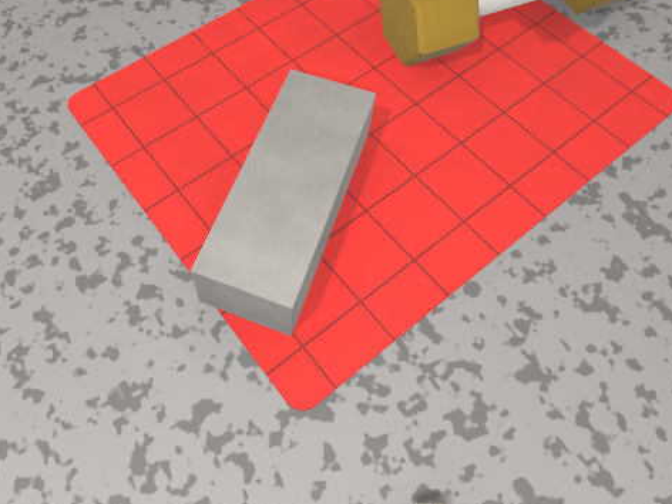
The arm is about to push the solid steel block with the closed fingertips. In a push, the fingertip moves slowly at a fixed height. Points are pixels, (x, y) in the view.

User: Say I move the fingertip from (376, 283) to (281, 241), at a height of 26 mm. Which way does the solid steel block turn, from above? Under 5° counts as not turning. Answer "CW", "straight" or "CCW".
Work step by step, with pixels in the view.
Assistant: In the view, it goes mostly left.
The center of mass is at (290, 193). Projected to the push's height, it's at (291, 189).
The push's line passes below the center of mass.
Pushing left, below the center of mass, turns it clockwise.
Answer: CW
